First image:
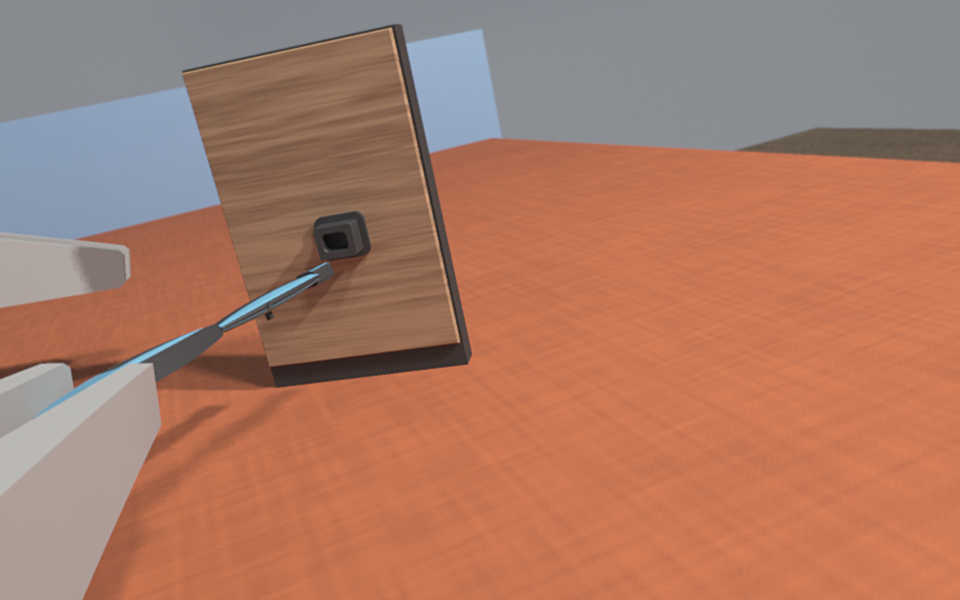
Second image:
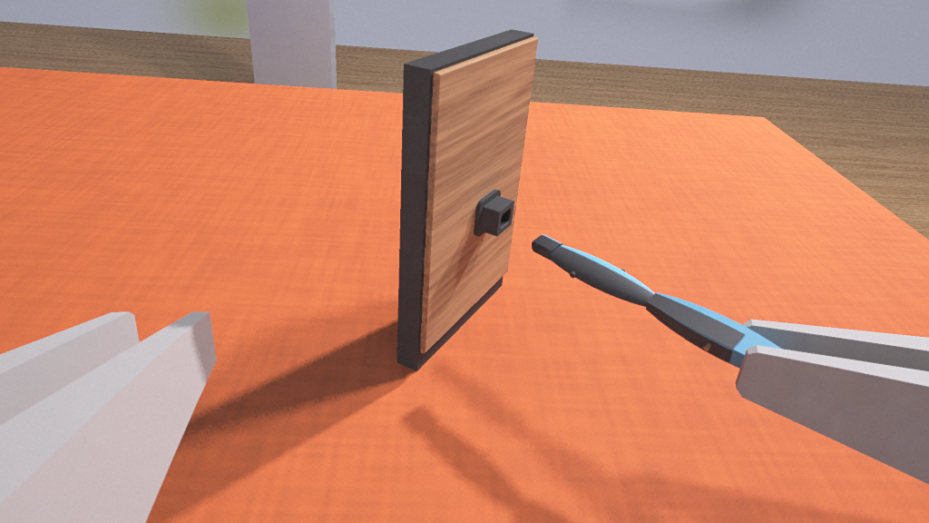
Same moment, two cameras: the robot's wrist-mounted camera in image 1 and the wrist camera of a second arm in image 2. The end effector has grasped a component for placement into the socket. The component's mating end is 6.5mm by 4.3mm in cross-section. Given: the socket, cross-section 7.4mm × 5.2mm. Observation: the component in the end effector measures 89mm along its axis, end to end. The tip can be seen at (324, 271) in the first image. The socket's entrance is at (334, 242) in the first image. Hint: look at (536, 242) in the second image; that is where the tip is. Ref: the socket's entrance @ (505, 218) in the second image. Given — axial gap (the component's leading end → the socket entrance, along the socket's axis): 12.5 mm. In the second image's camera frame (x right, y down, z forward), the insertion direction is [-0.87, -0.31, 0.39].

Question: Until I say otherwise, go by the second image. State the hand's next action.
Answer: Tilt the component's tail end 8° up in the image and 14° away from the camera, pivoting on its tip. Turn it 13° clockwise, as seen from its tail end. Shift the component 4.4 mm up in the image and 2.5 mm toward the camera. Then slide it straight in.
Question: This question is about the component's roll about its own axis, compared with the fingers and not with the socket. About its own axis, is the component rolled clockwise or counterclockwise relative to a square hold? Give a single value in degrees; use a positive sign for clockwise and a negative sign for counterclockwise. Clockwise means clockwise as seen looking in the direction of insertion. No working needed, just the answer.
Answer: -24
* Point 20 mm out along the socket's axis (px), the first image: (310, 261)
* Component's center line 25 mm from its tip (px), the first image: (267, 302)
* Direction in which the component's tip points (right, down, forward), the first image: [0.41, -0.35, 0.84]
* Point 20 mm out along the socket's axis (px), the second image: (559, 235)
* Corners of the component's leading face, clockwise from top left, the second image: (531, 241), (542, 233), (542, 242), (531, 250)
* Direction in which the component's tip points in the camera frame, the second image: [-0.70, -0.41, 0.58]
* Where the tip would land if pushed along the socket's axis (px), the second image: (504, 231)
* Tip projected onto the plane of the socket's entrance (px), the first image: (339, 258)
